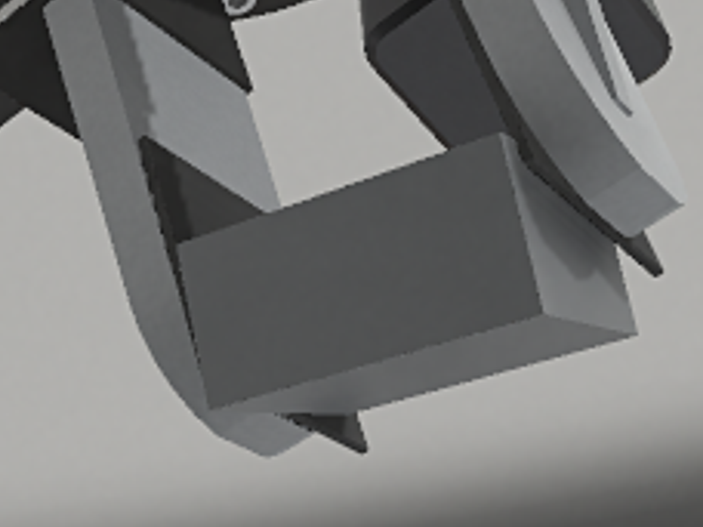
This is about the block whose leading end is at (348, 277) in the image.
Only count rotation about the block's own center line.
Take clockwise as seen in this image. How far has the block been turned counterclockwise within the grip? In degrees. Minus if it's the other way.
-15

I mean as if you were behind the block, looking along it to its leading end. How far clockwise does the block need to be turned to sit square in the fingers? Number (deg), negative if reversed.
15

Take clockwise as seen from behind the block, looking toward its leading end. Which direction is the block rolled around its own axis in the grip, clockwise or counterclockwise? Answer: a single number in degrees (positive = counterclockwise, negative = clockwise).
15

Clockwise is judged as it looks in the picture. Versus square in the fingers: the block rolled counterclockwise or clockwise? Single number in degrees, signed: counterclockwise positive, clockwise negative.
-15
